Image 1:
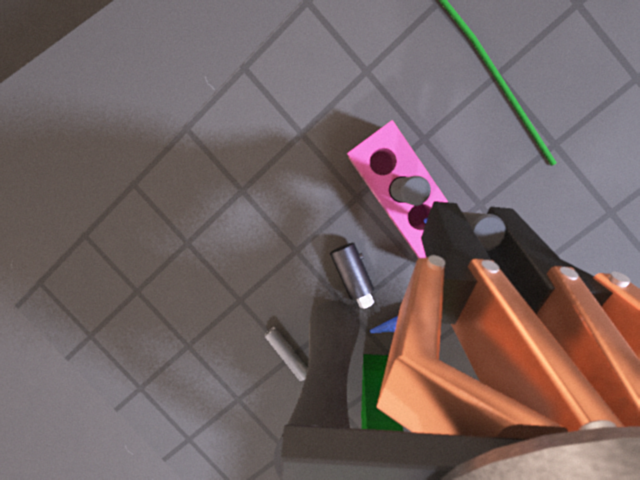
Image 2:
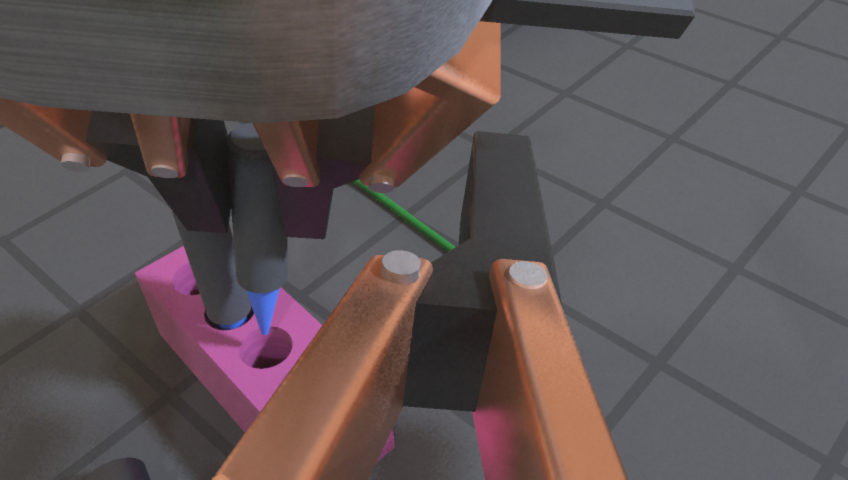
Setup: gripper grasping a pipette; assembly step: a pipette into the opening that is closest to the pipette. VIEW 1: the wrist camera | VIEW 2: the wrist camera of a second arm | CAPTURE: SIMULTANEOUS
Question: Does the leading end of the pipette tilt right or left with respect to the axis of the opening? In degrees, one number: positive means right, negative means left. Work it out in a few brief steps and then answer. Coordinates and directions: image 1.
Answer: Leading end at (425, 220)
50 mm back along its center line: (472, 229)
If it were straight, that would be at (453, 233)
The difference has a component of 19.2 px right
At about 2.76 px/mm, that's 19.2 / 2.76 = 7.0 mm
Its rear end leans asin(7.0 / 50) = 8° that way, so its leading end points left
=> -8
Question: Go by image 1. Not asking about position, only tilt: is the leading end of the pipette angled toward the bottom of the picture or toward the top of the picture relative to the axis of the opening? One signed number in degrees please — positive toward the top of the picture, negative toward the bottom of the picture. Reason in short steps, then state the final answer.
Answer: Leading end at (425, 220)
50 mm back along its center line: (472, 229)
If it were straight, that would be at (453, 233)
The difference has a component of 4.4 px toward the top of the picture
At about 2.65 px/mm, that's 4.4 / 2.65 = 1.7 mm
Its rear end leans asin(1.7 / 50) = 2° that way, so its leading end points toward the bottom of the picture
=> -2
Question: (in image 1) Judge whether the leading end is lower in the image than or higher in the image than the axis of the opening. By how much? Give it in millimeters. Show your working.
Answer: Leading end at (425, 220), opening at (421, 217)
Gap along the axis ≈ 7.5 mm
Pushed straight in, it lands at (423, 219)
Its miss has a component of 2.1 px toward the bottom of the picture
Scale that way ≈ 1.84 px/mm
Offset = 2.1 / 1.84 = 1.1 mm
=> 1.1 mm lower
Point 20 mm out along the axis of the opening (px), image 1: (429, 220)
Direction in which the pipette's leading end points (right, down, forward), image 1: [-0.04, -0.12, 0.99]
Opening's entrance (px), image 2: (265, 347)
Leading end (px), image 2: (264, 332)
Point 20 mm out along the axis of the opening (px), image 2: (252, 297)
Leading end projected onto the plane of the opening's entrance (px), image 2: (269, 350)
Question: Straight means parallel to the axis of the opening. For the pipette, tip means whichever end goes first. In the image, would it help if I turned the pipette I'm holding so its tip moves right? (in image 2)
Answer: Yes
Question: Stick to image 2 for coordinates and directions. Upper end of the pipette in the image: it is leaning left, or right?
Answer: right
